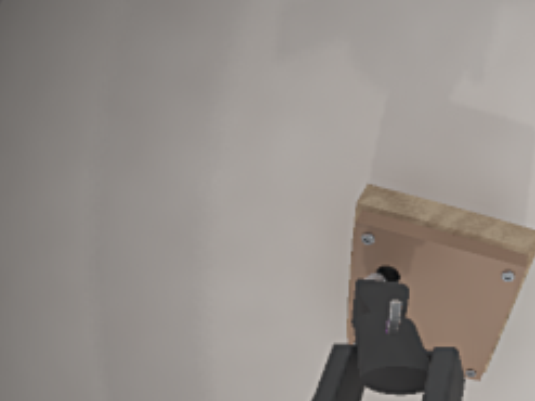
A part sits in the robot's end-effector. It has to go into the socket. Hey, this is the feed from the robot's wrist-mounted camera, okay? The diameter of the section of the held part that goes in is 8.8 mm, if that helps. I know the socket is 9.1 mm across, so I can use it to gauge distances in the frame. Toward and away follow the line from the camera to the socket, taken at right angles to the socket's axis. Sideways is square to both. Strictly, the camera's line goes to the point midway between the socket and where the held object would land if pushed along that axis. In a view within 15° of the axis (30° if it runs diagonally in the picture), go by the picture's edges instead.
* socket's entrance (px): (388, 275)
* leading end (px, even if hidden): (374, 284)
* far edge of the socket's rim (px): (384, 282)
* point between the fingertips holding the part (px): (400, 358)
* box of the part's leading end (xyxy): [363, 273, 385, 294]
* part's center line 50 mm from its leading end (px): (389, 344)
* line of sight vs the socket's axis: 45°
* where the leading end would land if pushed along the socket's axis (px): (377, 276)
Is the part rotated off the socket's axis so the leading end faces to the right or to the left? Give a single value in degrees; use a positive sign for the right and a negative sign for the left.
-12
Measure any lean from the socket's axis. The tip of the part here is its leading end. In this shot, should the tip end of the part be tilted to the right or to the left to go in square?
It should be tilted to the right.
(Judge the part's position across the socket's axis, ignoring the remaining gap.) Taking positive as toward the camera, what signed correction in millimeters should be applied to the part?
+2.5 mm
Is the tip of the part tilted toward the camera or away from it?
away
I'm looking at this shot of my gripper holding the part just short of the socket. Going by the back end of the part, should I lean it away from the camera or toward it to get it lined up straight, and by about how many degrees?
Away from the camera, 29°
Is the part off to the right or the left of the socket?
It's off to the left.
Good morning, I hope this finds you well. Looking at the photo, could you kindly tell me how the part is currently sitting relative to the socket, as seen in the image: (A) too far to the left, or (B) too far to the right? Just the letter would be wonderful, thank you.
A
